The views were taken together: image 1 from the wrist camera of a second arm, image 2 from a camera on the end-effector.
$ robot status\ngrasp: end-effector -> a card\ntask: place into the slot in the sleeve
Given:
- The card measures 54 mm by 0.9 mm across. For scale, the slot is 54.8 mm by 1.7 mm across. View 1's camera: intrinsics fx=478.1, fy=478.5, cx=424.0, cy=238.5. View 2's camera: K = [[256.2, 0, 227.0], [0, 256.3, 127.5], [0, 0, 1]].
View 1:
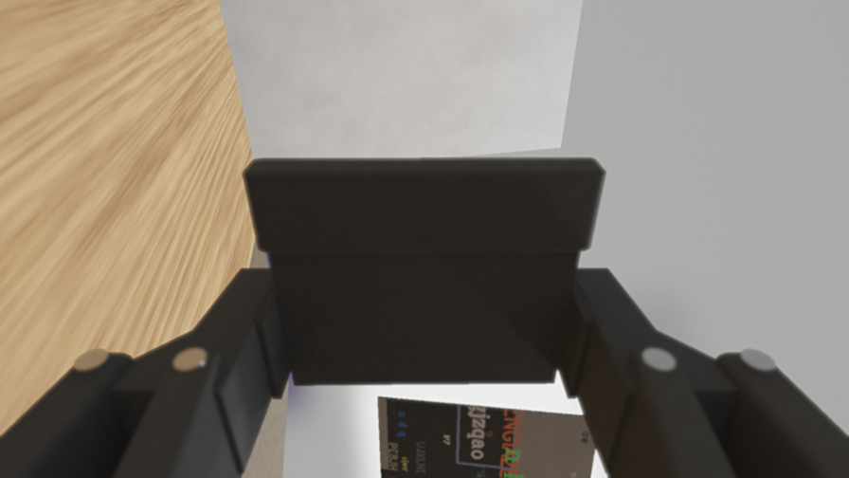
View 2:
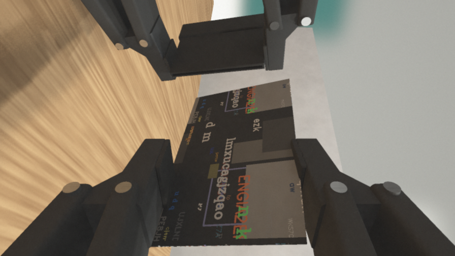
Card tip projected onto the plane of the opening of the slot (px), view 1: [489, 367]
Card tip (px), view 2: [240, 89]
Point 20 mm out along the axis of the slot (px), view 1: [424, 437]
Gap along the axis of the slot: 13.2 mm
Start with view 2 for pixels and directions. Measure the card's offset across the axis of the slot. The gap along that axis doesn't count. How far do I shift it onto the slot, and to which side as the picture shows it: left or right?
15.3 mm to the left
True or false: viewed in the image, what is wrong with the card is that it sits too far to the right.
True
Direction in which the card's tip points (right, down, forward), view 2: [0.12, -0.68, 0.72]
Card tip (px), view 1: [485, 406]
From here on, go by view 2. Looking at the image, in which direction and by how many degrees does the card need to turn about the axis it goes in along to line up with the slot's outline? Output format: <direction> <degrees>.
clockwise 8
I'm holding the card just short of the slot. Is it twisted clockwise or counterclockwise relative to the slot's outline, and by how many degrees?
Counterclockwise, 8 degrees.
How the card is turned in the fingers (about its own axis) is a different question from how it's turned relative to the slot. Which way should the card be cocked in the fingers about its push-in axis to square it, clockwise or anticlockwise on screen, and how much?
clockwise, 18°
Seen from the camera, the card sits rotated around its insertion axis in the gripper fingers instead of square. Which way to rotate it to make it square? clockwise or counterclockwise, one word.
clockwise
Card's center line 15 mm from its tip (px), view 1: [482, 454]
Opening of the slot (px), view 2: [215, 71]
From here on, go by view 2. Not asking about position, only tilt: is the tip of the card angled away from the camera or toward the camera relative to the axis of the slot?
Away
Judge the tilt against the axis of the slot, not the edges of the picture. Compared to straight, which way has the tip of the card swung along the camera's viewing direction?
Away from the camera
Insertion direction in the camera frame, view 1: [0.00, -0.86, -0.51]
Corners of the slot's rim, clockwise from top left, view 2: [172, 74], [261, 65], [261, 67], [173, 76]
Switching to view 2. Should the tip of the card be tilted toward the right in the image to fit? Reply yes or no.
no
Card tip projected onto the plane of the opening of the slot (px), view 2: [241, 73]
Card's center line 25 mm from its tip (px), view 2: [236, 118]
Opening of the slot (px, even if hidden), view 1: [424, 379]
